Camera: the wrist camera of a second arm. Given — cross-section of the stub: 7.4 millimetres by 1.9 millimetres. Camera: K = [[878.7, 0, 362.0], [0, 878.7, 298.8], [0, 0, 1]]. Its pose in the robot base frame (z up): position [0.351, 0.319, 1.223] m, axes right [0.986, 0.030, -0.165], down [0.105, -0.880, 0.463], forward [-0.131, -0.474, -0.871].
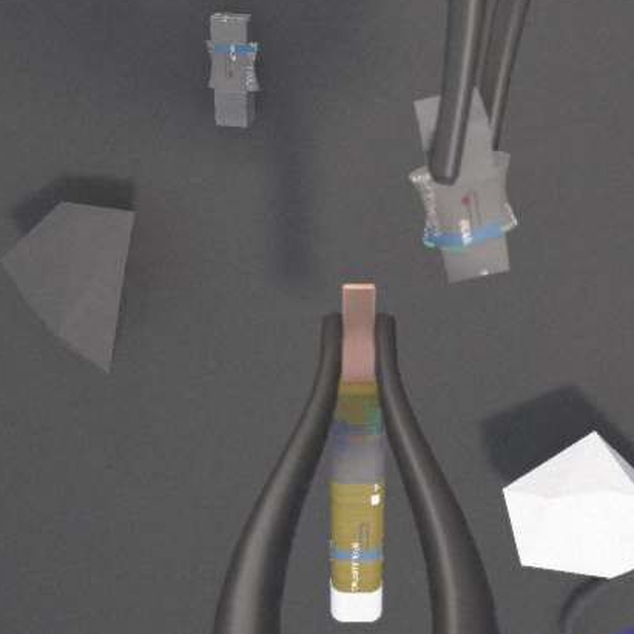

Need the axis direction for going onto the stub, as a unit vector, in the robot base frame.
[0.02, -1.00, -0.03]
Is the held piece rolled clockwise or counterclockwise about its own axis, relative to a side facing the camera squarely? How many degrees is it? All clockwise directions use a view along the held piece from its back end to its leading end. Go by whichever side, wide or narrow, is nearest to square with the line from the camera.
4° counterclockwise
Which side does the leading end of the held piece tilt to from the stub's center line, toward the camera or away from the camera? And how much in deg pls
15° away
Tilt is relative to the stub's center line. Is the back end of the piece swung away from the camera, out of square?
No
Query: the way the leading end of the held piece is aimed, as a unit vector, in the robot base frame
[0.19, -0.93, -0.30]
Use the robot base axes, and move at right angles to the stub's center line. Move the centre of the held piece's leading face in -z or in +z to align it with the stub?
+z
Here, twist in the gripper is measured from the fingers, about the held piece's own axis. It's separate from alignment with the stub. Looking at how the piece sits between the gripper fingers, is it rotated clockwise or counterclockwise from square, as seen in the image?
Counterclockwise
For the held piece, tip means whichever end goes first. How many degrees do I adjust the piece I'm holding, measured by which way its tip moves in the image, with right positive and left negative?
-11°
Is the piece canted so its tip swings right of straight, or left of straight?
Right
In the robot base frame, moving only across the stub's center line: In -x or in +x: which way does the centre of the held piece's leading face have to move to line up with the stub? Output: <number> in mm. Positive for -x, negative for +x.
25
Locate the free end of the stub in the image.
[359, 284]
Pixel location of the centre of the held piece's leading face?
[475, 265]
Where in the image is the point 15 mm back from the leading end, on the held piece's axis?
[466, 212]
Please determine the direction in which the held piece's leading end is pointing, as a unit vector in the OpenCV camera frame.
[0.21, 0.70, 0.68]
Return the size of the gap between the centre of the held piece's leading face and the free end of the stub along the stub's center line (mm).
6
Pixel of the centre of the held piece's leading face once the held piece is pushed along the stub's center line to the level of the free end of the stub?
[473, 288]
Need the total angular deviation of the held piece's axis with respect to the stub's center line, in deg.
19
